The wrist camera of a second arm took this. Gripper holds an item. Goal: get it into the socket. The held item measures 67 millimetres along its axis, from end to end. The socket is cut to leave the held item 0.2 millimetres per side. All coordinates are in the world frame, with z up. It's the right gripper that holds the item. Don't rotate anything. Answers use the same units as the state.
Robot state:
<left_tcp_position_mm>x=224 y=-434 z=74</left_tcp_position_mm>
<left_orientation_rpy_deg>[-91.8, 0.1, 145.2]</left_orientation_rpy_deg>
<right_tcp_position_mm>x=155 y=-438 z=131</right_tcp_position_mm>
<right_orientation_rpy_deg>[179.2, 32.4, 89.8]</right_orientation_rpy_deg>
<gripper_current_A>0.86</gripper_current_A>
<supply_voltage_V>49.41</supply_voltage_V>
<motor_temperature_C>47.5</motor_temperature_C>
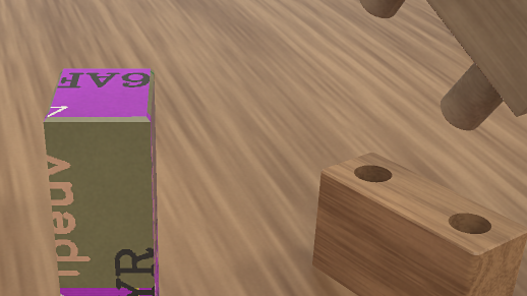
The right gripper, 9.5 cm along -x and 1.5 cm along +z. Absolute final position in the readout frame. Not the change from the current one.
x=60 y=-438 z=146
